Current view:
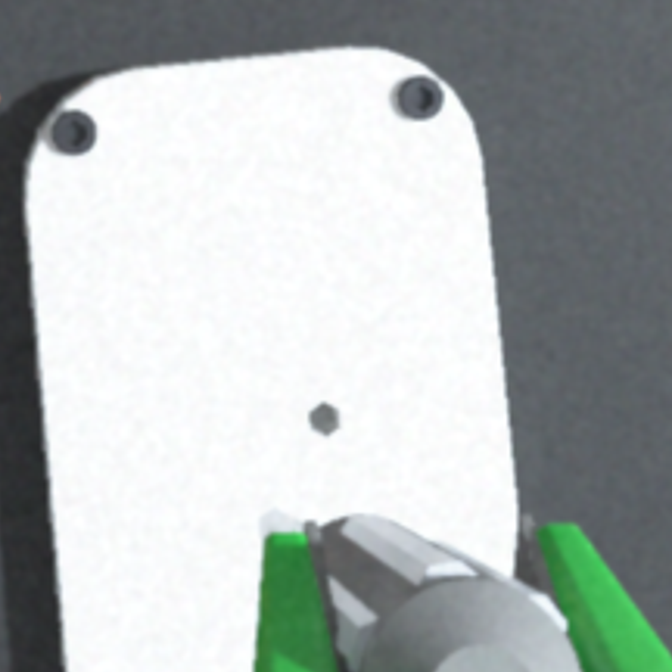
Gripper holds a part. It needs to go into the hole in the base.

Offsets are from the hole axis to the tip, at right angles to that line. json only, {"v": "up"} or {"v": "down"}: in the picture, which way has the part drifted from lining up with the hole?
{"v": "down"}

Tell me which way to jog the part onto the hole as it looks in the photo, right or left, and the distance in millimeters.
Right, 9 millimeters

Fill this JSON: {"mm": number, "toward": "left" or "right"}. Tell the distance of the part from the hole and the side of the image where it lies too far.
{"mm": 9, "toward": "left"}

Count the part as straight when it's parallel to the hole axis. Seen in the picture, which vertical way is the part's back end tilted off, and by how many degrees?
Up, 8.2°

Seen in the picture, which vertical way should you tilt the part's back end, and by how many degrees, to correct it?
Down, 8.2°

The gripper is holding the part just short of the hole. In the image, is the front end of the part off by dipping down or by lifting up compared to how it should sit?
down
